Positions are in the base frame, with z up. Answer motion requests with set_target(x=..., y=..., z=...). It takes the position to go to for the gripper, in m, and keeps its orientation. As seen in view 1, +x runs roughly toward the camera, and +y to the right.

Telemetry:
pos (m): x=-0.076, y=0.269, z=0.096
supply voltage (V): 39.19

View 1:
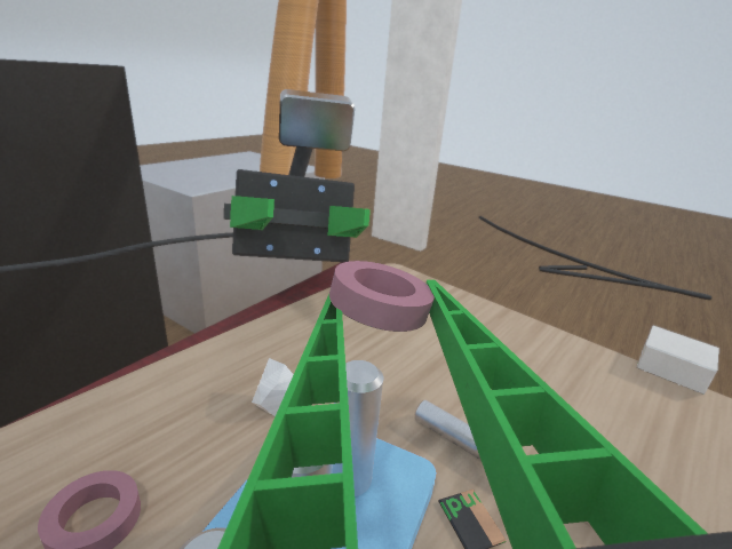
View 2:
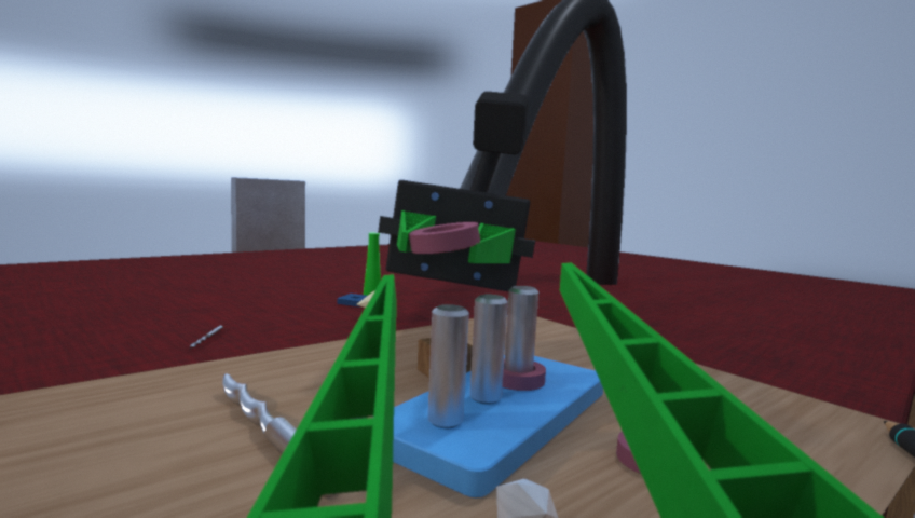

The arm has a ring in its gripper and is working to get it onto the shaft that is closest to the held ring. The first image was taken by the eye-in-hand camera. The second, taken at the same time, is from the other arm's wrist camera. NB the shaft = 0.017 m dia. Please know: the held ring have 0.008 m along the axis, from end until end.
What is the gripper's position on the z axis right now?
0.096
